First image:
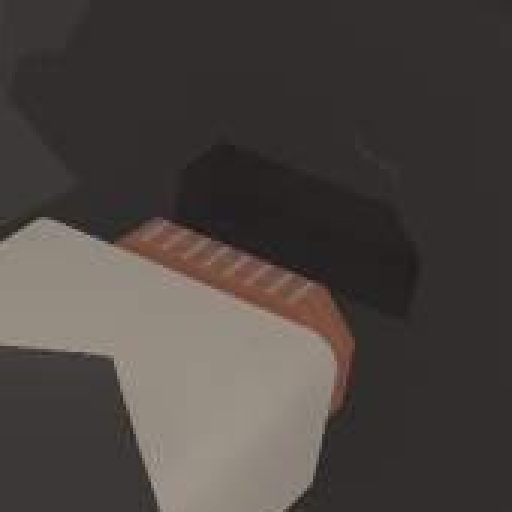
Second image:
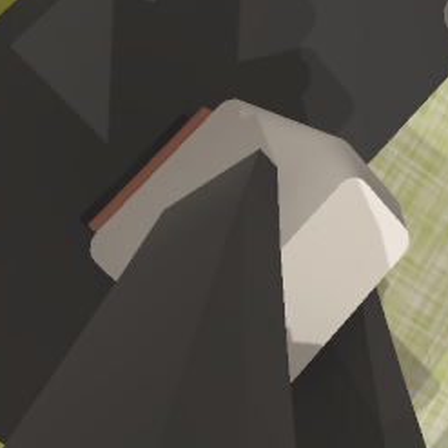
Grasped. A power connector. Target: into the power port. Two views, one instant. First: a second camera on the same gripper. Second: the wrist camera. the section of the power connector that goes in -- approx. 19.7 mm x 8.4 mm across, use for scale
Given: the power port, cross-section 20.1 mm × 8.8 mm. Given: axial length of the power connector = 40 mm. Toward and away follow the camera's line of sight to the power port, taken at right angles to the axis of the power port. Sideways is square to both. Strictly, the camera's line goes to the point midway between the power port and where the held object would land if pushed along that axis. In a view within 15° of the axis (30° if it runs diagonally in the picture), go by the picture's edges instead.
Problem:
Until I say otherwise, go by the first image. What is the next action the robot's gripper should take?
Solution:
Shift the power connector 1.3 mm up in the image and 2.1 mm towards the camera. Then slide it straight in.

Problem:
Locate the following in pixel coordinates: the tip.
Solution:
(232, 299)

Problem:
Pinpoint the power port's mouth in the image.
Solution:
(296, 223)

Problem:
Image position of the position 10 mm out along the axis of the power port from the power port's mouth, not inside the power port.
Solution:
(233, 275)

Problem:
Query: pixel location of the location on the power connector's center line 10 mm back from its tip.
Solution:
(161, 357)

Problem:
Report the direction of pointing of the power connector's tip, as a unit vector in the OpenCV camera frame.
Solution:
[0.54, -0.34, 0.77]

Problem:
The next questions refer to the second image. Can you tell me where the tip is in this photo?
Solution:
(168, 187)

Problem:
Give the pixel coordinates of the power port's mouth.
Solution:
(156, 184)

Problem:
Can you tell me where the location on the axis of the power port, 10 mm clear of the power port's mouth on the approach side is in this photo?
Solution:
(182, 202)

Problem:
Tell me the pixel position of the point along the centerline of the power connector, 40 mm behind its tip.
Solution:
(314, 281)

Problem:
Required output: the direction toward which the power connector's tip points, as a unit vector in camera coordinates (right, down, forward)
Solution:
[-0.46, -0.12, 0.88]

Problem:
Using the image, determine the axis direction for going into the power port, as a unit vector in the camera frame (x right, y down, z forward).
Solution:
[-0.44, -0.12, 0.89]

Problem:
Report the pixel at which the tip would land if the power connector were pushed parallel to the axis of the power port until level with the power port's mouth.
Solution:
(145, 171)

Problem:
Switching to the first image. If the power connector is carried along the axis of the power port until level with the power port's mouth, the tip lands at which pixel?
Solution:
(289, 250)
